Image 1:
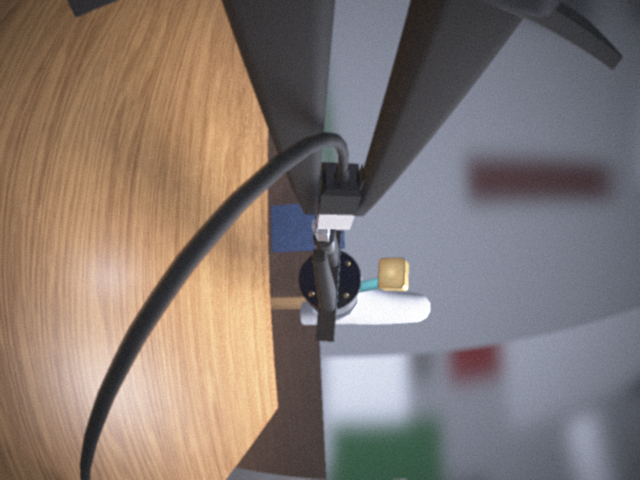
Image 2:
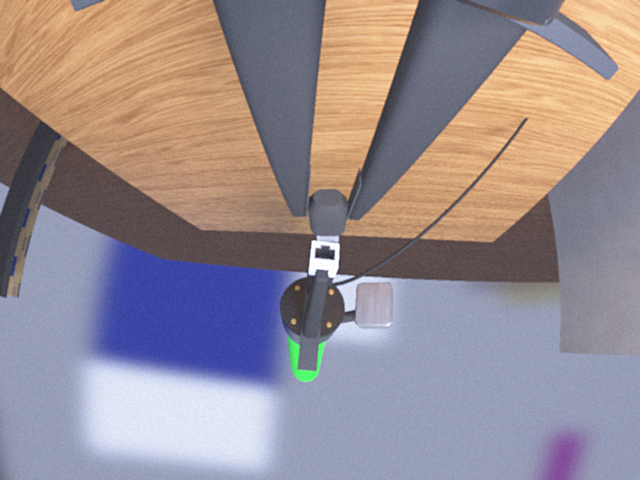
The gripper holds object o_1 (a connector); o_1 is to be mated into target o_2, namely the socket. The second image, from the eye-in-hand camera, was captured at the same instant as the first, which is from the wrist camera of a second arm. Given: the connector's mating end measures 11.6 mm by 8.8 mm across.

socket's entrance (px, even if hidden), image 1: (333, 214)
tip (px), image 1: (322, 223)
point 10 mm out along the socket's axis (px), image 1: (332, 222)
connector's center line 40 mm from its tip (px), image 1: (326, 242)
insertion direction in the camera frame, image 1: [0.04, -0.35, -0.94]
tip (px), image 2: (327, 236)
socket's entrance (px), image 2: (324, 253)
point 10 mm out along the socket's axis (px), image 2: (326, 246)
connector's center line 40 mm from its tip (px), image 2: (327, 201)
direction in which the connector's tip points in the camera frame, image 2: [0.03, 0.38, 0.92]
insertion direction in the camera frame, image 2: [-0.08, 0.47, 0.88]
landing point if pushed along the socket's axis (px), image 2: (325, 246)
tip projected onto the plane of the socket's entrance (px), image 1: (323, 214)
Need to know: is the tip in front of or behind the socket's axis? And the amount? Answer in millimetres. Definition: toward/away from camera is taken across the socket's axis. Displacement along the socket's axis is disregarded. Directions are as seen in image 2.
behind, 5.1 mm
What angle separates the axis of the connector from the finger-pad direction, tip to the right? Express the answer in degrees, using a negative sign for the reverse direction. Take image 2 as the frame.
6
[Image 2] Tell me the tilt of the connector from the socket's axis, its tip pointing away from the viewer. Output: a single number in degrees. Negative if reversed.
7
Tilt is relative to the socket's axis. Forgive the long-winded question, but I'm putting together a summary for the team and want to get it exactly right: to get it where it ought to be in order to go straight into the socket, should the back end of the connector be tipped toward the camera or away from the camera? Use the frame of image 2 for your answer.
Away
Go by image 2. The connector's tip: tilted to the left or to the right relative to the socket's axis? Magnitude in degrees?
right, 5°
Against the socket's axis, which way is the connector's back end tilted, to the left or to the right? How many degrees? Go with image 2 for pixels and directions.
left, 5°
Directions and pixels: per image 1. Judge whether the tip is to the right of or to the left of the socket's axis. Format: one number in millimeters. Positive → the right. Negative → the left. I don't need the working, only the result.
-5.1
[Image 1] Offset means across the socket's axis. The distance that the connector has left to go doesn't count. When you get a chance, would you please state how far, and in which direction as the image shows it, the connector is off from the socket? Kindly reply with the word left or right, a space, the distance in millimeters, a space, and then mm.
left 5.1 mm
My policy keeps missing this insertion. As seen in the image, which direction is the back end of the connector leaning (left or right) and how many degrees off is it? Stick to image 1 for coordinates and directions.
Right, 6 degrees
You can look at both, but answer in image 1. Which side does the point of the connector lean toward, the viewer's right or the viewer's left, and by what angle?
The viewer's left, 6°
